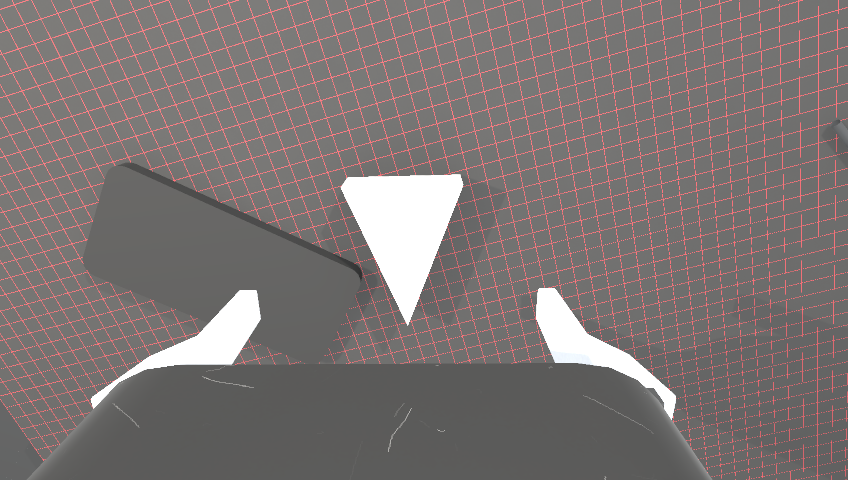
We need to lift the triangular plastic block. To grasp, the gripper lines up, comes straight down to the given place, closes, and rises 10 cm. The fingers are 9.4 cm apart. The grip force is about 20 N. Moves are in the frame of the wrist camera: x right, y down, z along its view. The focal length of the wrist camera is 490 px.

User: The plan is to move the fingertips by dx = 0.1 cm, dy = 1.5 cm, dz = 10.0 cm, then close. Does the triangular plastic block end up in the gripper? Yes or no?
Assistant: Yes
